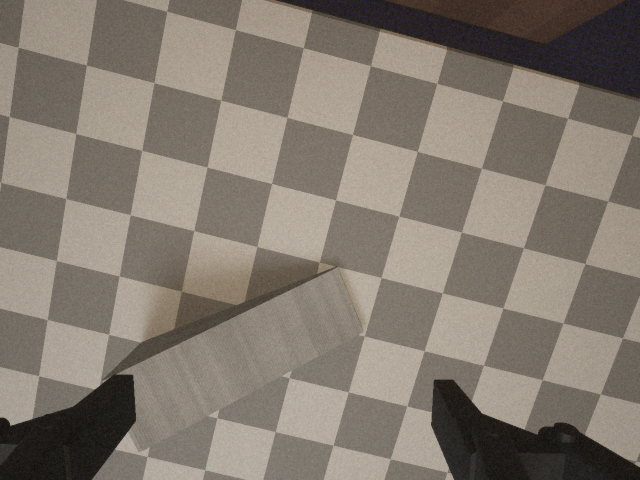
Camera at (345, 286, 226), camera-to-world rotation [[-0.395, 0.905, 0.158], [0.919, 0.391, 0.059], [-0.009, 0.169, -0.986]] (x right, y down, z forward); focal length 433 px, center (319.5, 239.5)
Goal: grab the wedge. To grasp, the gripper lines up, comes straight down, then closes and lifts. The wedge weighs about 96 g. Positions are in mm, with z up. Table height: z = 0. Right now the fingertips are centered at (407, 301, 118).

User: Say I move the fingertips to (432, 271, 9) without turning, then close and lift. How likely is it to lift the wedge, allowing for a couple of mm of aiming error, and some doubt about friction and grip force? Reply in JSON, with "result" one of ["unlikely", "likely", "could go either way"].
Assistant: {"result": "unlikely"}

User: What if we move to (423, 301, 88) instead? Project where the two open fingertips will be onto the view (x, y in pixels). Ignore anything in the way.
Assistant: (157, 391) and (390, 394)

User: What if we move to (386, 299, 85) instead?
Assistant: (192, 293) and (430, 297)

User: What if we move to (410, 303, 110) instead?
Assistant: (152, 395) and (429, 399)

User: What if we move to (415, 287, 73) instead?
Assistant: (146, 338) and (360, 341)

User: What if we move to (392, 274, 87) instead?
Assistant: (114, 282) and (356, 285)

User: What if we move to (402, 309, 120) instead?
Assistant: (169, 398) and (472, 403)
